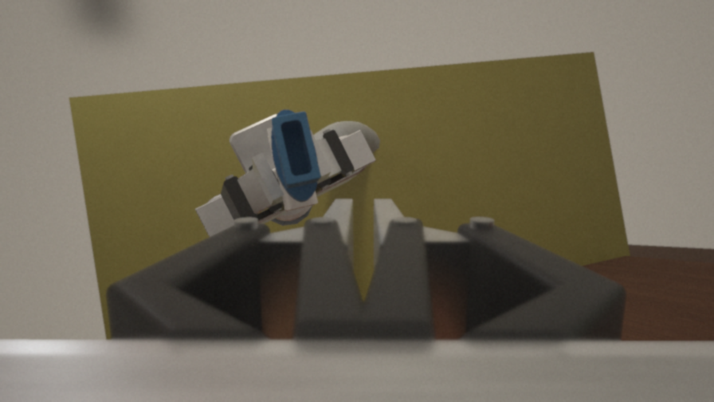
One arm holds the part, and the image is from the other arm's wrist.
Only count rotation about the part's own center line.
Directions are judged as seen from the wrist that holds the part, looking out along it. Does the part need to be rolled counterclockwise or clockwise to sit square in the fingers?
clockwise
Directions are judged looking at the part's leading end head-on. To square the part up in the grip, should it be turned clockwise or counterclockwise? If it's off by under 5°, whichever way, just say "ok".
counterclockwise
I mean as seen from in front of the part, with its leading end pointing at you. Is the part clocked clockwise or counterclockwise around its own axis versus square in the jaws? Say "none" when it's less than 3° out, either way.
clockwise
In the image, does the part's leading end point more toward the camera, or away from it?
toward
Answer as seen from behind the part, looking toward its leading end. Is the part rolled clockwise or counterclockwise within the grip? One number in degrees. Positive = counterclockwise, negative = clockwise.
14
